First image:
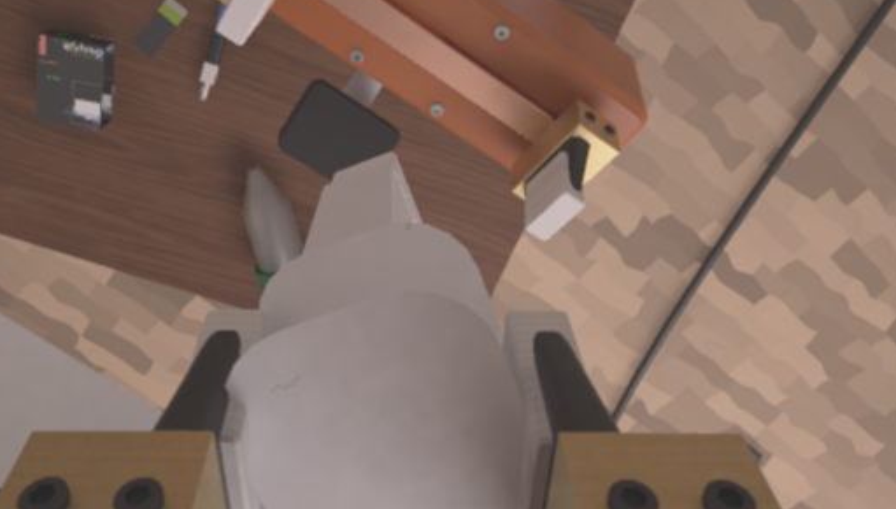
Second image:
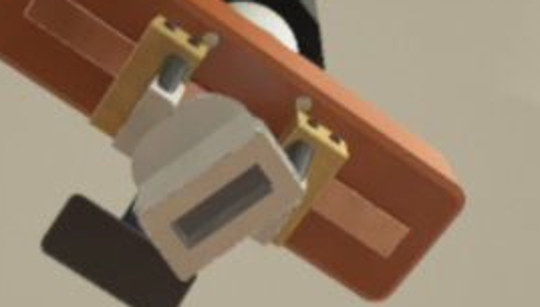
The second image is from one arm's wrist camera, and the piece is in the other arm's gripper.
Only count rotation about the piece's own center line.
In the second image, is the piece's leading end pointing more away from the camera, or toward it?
Toward
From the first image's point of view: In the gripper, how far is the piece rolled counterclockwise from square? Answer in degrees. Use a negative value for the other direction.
21
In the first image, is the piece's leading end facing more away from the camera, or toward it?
Away
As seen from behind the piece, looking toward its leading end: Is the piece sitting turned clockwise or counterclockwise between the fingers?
Counterclockwise
